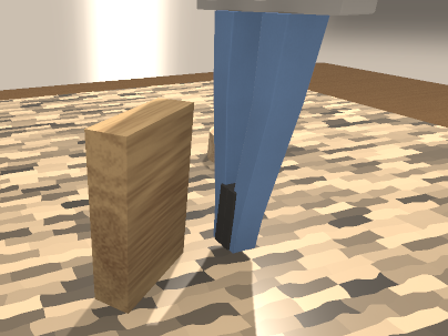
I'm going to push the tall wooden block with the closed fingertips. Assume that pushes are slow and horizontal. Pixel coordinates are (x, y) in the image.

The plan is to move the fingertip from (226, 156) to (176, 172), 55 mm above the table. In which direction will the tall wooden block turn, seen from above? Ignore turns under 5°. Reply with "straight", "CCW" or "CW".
straight

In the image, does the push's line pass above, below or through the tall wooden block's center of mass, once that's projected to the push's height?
Through it

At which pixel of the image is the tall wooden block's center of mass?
(143, 202)

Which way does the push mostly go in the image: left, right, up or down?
left
